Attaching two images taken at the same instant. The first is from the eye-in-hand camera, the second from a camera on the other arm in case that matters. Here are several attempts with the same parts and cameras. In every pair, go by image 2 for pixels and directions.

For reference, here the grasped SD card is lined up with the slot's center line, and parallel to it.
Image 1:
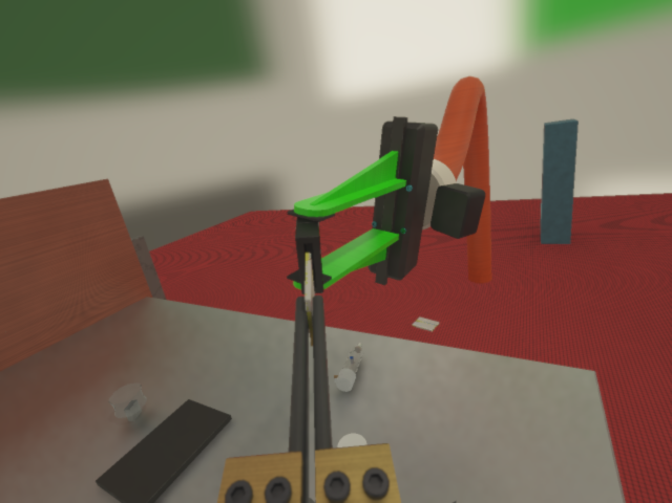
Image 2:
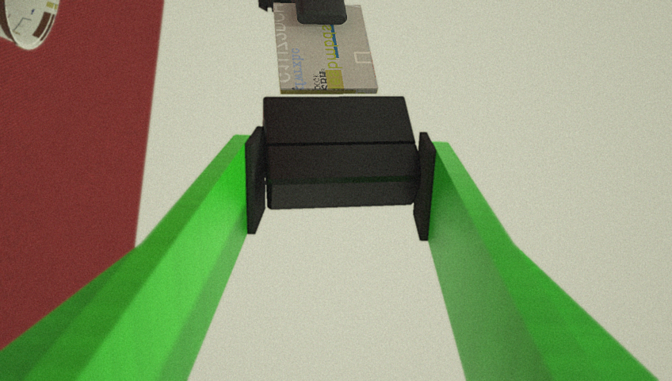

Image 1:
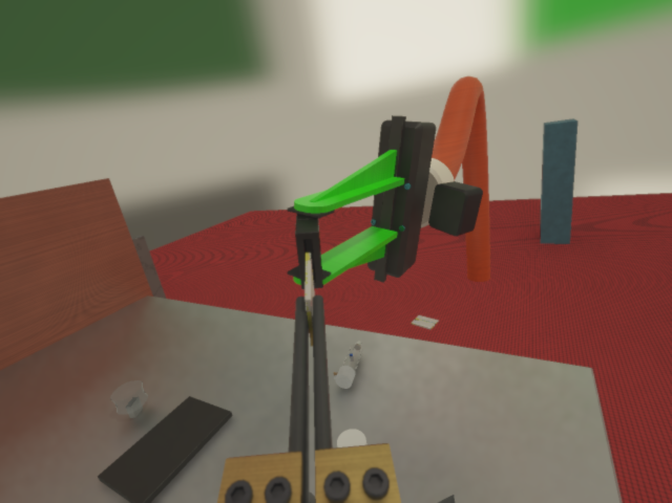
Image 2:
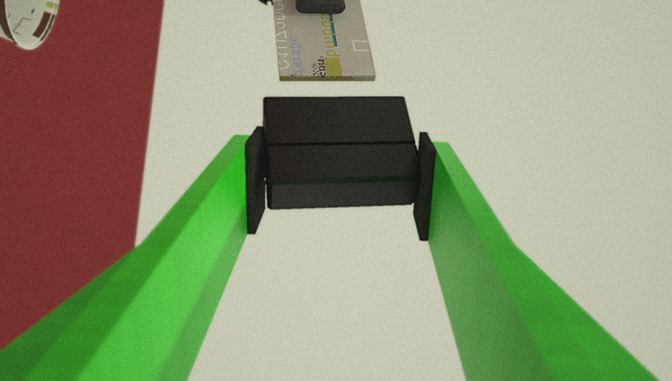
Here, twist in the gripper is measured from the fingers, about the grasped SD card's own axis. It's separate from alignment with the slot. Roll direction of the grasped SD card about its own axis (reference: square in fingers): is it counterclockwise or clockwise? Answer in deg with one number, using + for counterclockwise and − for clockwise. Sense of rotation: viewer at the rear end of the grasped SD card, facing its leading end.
0
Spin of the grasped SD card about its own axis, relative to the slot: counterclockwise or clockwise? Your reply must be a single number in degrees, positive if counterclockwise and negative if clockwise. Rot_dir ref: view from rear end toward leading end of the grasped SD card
0
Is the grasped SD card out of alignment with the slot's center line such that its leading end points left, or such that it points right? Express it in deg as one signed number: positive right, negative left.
0
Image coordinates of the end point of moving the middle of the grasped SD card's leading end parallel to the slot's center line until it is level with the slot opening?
(333, 111)

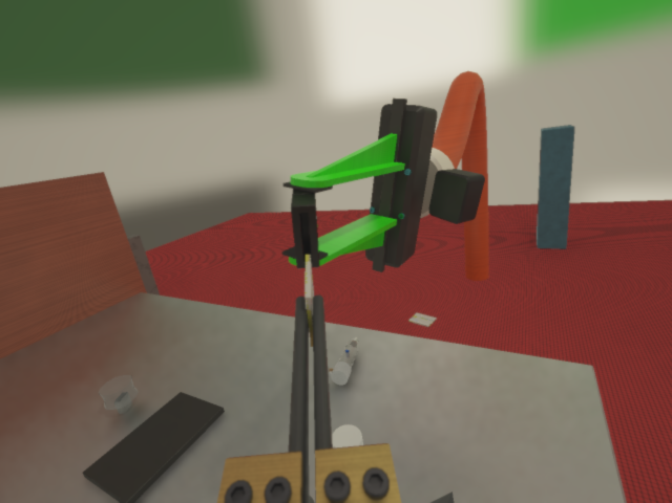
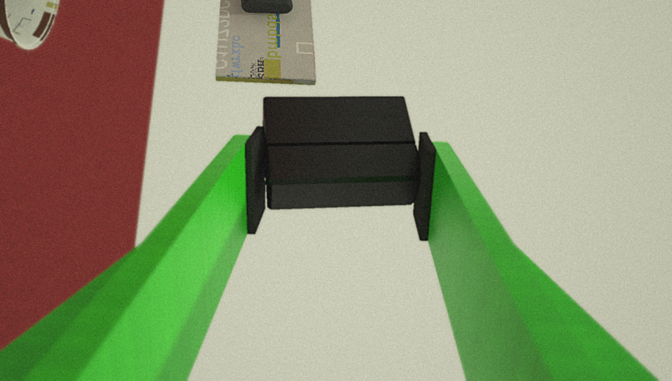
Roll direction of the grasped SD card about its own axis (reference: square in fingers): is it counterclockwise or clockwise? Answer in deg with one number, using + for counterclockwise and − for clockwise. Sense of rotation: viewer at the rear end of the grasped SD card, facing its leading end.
0
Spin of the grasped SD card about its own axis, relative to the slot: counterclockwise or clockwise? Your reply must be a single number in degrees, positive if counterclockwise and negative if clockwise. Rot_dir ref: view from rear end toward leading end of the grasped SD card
1
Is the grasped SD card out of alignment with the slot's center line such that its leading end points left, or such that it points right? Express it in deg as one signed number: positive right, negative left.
-3
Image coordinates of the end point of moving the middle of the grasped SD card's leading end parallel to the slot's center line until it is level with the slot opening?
(268, 109)

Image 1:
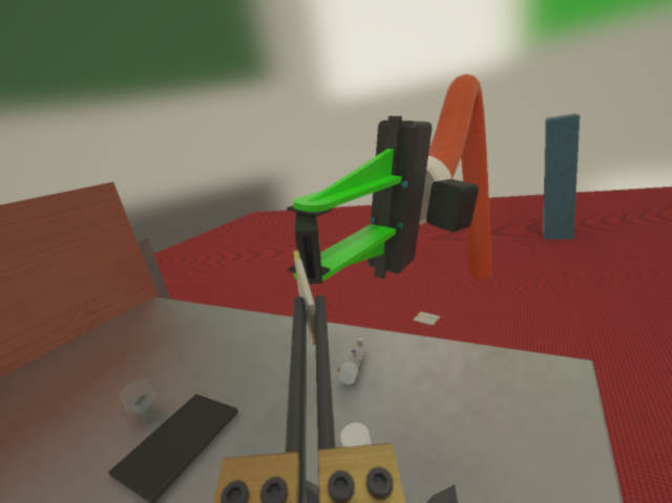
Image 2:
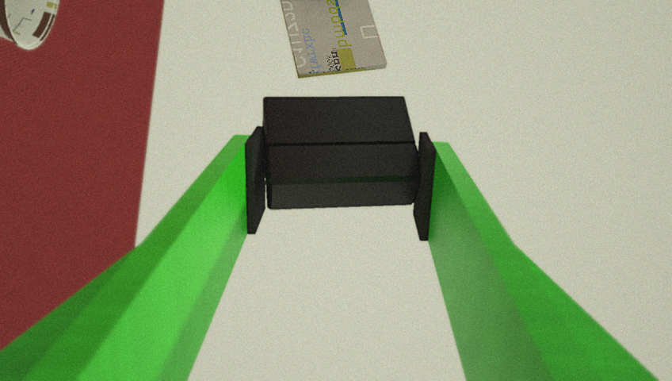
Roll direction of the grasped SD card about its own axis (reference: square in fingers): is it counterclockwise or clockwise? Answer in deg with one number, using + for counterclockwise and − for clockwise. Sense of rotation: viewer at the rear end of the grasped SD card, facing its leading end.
-1
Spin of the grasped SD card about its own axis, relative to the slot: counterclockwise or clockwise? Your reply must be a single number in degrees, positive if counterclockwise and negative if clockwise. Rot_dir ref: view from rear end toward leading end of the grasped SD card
-1
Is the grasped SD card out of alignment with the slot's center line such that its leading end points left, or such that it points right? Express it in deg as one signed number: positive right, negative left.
5
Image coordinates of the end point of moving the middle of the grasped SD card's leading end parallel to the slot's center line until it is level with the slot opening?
(352, 123)
